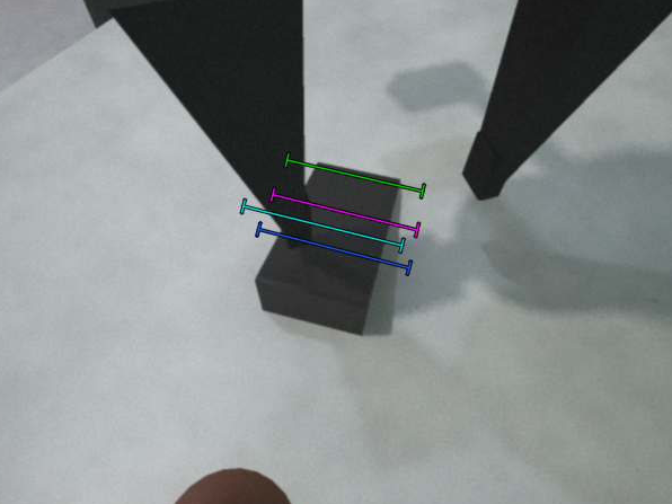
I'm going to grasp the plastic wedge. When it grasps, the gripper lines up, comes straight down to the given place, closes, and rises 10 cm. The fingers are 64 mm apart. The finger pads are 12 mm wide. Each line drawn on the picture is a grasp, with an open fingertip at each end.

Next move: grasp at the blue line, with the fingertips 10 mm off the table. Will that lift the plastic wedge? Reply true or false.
true
